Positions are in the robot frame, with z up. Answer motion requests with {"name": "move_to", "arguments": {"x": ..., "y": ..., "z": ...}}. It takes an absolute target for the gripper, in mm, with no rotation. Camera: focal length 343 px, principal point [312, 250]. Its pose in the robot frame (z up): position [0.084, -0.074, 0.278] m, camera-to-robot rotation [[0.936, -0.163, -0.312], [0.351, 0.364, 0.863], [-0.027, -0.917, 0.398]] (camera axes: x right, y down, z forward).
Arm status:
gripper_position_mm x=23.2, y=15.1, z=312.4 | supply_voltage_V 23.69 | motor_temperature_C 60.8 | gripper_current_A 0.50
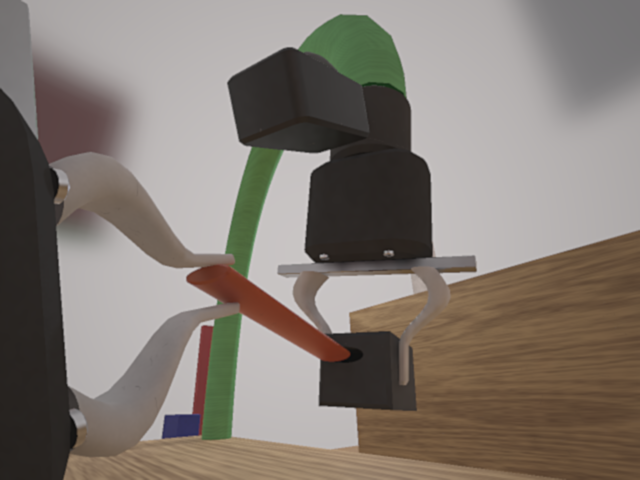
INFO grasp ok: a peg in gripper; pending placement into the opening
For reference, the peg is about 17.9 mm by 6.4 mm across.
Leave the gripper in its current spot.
{"name": "move_to", "arguments": {"x": 23.2, "y": 15.1, "z": 312.4}}
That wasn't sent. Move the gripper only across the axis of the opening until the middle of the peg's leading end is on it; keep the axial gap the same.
{"name": "move_to", "arguments": {"x": 28.3, "y": 14.6, "z": 312.3}}
